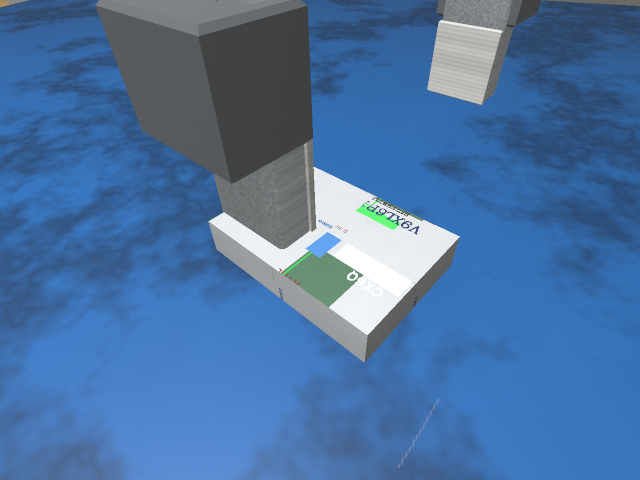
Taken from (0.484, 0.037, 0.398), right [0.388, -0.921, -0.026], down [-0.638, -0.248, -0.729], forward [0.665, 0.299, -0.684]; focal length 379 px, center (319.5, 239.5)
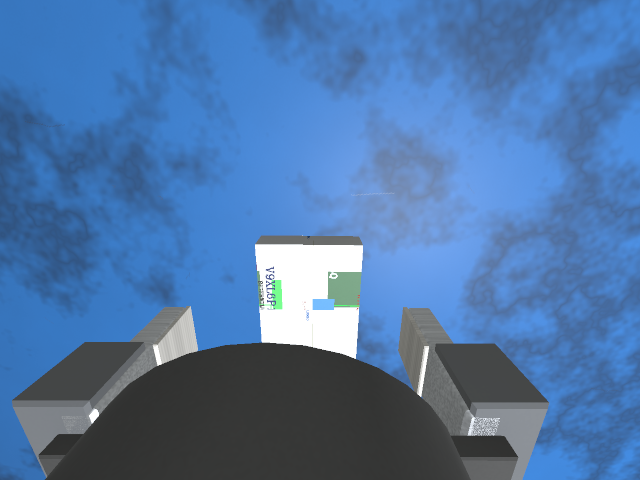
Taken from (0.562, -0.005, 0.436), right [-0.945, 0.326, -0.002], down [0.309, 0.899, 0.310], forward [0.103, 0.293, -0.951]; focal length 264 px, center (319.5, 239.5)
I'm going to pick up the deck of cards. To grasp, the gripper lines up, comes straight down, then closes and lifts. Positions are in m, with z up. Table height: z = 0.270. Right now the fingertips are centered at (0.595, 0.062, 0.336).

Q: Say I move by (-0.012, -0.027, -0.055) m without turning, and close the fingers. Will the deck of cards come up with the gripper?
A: Yes.

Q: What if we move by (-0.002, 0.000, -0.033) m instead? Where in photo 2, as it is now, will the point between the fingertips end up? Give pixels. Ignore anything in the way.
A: (305, 290)

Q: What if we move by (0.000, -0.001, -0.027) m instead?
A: (301, 296)

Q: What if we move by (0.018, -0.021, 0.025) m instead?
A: (221, 338)

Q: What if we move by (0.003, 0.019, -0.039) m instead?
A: (309, 314)
